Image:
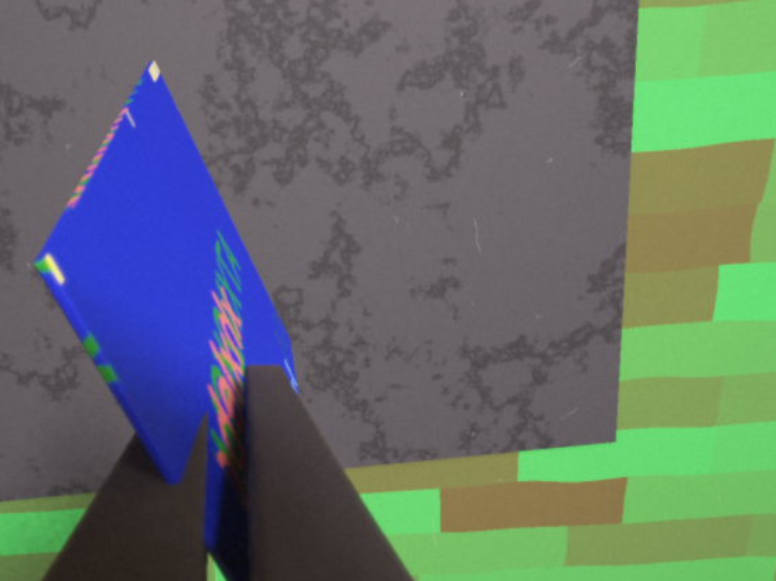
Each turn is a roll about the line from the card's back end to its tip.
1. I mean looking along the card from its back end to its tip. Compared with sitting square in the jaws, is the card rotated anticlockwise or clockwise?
Anticlockwise
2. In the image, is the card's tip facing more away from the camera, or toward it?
Away
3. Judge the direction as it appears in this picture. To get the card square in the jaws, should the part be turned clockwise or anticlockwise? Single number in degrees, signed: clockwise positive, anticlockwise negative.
25.0
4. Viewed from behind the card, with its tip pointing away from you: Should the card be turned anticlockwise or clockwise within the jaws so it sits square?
Clockwise
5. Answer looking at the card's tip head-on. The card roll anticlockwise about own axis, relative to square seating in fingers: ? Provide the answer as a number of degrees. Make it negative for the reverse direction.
-25.0
